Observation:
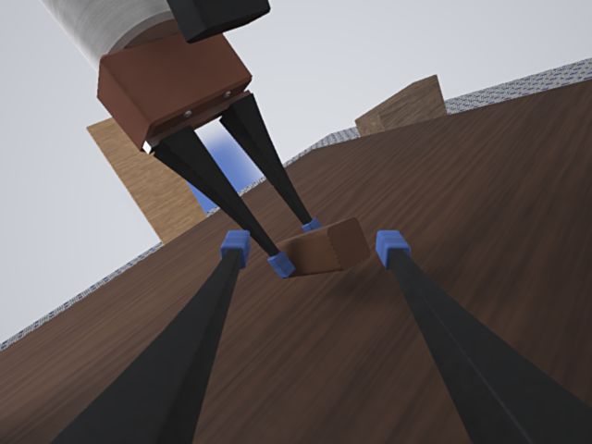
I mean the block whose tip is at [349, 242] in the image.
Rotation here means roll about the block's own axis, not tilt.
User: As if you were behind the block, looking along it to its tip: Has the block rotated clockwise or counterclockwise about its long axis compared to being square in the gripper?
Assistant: Counterclockwise
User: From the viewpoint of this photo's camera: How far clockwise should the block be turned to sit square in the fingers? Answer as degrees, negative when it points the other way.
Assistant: -18
